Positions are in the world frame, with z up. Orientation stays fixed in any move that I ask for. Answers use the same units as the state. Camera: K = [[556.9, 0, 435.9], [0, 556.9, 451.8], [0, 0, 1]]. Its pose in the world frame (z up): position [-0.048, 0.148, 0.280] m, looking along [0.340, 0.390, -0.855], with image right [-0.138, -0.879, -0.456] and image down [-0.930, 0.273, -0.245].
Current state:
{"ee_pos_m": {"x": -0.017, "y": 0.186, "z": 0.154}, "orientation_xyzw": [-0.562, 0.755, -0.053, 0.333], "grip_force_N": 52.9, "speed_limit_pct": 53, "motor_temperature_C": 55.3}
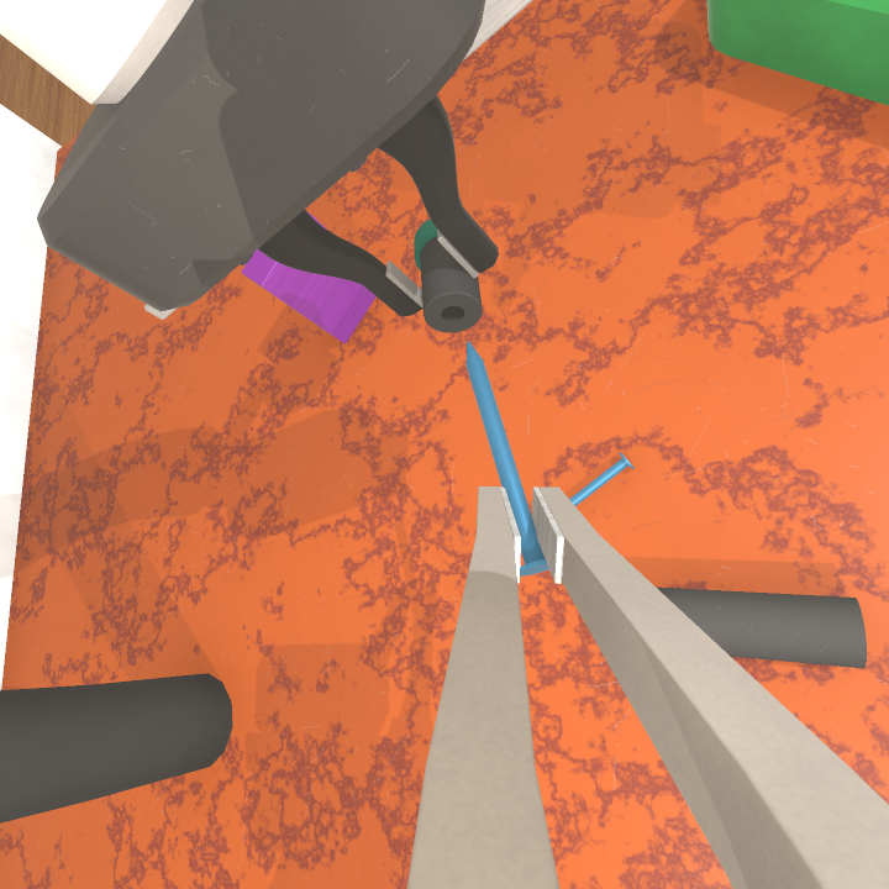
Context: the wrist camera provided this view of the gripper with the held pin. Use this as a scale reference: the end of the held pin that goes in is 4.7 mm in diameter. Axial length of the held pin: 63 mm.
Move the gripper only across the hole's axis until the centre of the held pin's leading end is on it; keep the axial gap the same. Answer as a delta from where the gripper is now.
{"x": 0.000, "y": 0.003, "z": 0.001}
